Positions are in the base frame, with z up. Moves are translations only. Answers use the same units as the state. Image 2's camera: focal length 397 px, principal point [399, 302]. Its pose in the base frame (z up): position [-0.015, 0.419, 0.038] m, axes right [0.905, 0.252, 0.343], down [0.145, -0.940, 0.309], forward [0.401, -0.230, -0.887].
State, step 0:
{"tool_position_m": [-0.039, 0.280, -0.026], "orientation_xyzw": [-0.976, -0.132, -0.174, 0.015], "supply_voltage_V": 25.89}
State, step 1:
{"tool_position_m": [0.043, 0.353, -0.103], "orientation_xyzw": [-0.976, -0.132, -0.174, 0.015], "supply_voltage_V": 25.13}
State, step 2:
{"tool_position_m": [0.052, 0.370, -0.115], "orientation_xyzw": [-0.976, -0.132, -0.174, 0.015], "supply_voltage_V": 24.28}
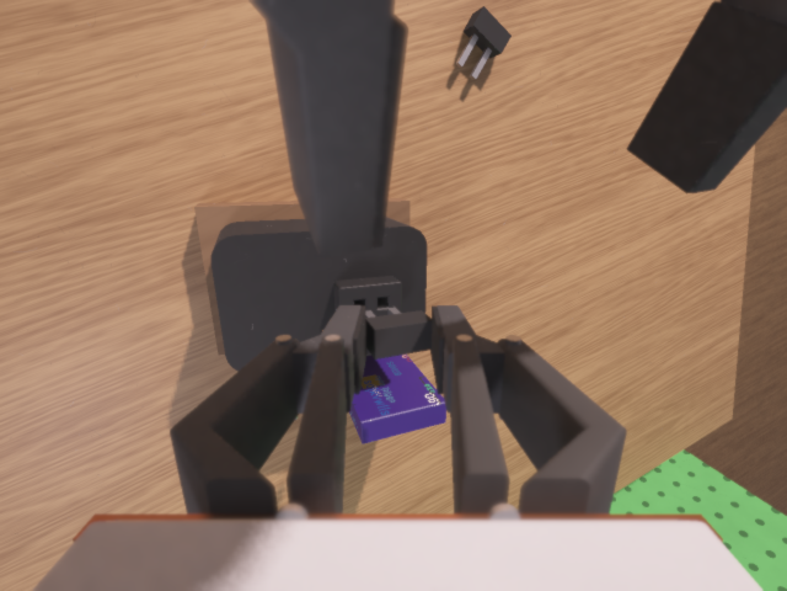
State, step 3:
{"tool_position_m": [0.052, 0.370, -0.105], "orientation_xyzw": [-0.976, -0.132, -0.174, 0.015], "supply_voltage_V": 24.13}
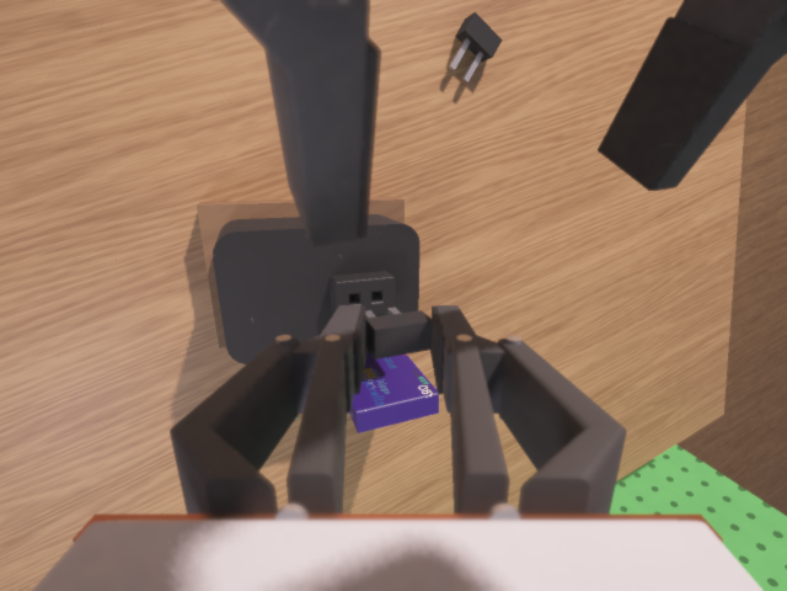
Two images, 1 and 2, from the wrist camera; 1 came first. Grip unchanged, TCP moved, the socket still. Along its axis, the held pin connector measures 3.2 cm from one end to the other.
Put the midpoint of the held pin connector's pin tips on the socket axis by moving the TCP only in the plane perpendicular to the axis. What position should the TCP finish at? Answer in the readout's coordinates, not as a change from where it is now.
[0.052, 0.370, -0.105]
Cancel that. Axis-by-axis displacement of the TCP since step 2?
[0.000, 0.000, 0.010]
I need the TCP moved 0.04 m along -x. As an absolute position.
[0.012, 0.370, -0.105]
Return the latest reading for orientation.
[-0.976, -0.132, -0.174, 0.015]
